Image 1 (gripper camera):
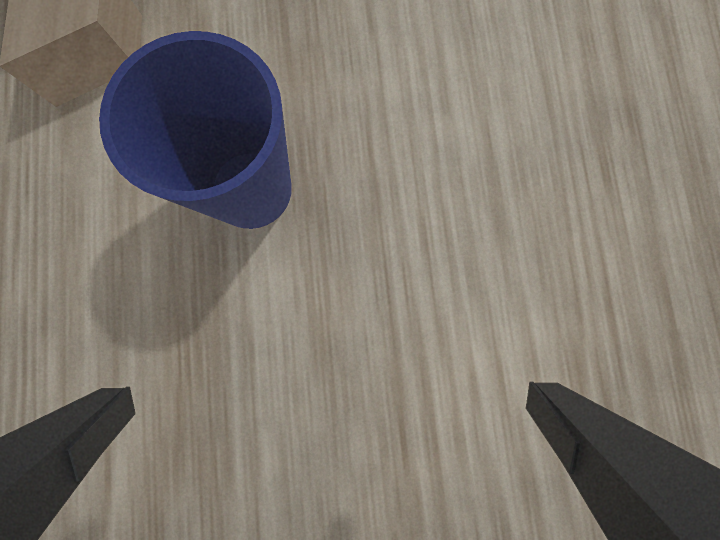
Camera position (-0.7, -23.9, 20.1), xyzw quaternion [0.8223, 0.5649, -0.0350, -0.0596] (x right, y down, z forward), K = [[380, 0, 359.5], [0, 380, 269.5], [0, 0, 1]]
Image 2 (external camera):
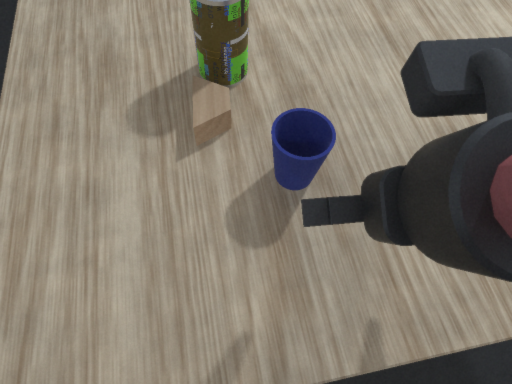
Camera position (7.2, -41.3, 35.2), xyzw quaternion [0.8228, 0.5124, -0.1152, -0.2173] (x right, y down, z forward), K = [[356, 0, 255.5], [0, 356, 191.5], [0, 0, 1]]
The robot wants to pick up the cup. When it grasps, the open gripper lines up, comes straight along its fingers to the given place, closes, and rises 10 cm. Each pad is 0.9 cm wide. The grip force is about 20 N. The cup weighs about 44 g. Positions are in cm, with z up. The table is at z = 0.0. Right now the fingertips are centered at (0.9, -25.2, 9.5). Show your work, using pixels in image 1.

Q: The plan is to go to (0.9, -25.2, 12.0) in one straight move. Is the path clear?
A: Path of the gripper's tip: (331, 397) to (323, 421)
Height above the table: 9.5 cm to 12.0 cm
Nothing is in the way.
Answer: Yes
